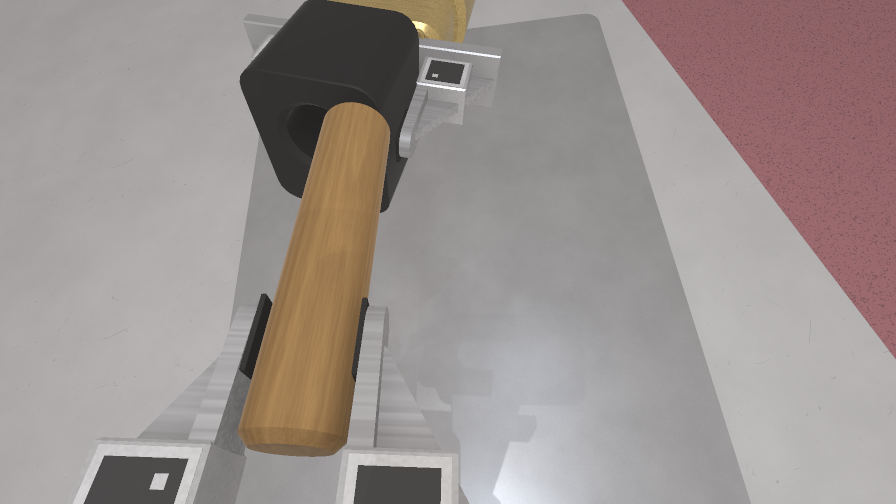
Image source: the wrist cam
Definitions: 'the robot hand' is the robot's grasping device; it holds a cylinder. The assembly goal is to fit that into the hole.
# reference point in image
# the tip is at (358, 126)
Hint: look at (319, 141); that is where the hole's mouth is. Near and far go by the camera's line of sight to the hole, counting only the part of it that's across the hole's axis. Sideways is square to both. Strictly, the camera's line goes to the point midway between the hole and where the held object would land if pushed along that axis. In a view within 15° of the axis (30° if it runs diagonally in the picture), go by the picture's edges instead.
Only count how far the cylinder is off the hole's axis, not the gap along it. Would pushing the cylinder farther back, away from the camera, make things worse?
No
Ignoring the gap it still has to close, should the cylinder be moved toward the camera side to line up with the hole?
No
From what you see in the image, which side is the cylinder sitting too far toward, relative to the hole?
The right
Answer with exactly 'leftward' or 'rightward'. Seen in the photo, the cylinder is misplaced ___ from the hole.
rightward
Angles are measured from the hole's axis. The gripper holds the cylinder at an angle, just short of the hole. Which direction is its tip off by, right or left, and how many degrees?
Left, 10.3 degrees
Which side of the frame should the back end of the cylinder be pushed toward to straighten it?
Left
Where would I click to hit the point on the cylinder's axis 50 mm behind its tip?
(324, 288)
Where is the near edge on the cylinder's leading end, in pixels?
(368, 108)
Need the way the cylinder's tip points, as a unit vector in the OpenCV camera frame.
[0.03, -0.84, 0.54]
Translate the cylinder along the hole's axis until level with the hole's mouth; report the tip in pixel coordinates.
(361, 120)
